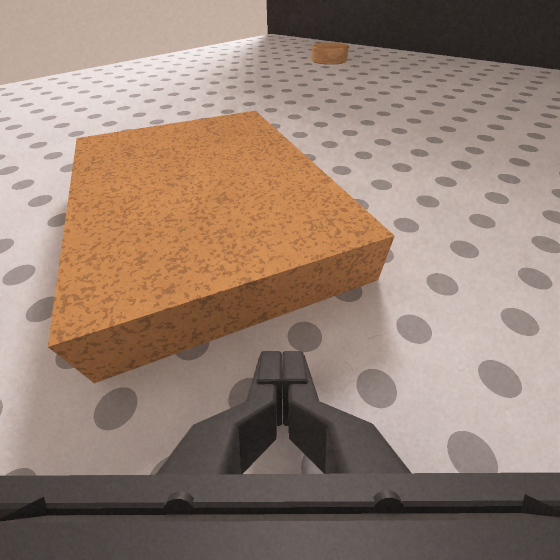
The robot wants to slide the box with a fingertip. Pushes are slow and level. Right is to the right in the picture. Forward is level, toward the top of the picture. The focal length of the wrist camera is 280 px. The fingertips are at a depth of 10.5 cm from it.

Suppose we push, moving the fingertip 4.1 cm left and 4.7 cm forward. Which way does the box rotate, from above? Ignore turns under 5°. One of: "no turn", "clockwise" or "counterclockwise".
clockwise

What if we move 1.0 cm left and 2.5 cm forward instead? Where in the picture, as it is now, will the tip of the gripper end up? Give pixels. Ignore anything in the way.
(258, 316)
